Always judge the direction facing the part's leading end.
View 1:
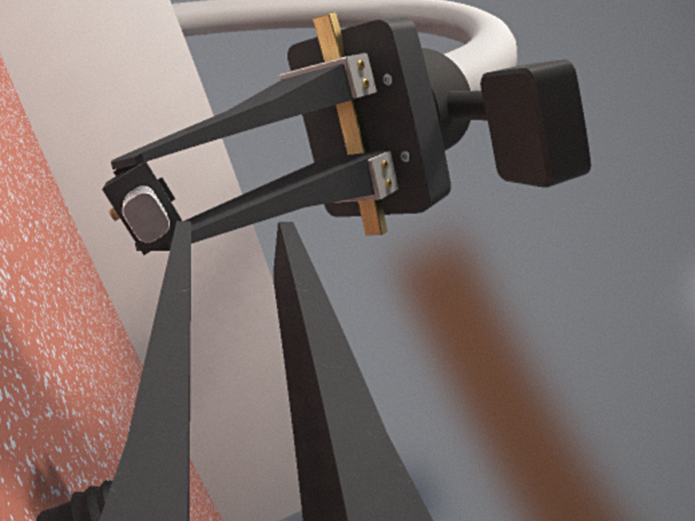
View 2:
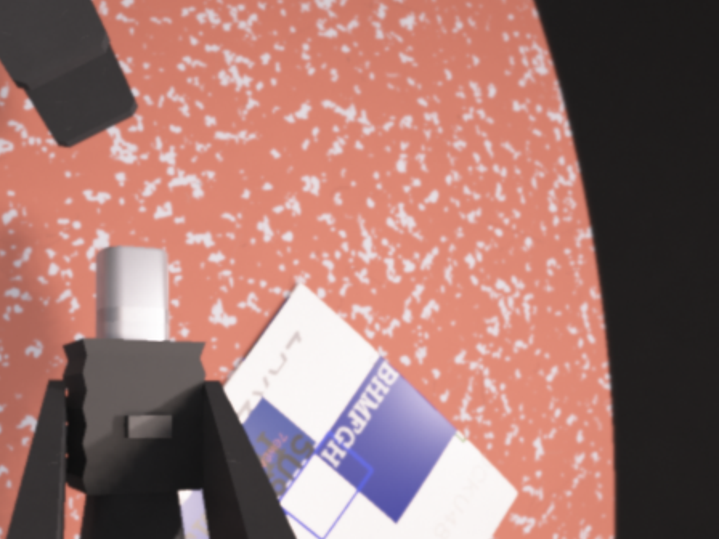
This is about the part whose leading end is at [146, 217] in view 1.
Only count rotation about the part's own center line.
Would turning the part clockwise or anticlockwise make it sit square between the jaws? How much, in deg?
15.7° clockwise
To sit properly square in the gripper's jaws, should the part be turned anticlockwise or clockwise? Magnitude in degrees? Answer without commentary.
15.7° clockwise
